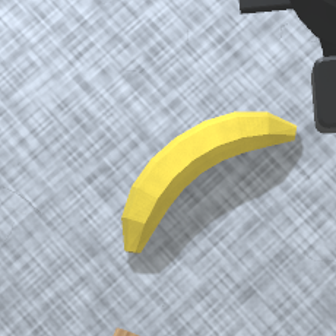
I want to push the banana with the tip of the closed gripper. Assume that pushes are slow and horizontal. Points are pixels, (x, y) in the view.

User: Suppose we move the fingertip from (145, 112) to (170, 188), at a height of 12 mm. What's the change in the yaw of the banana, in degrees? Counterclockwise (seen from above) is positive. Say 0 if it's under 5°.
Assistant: 28
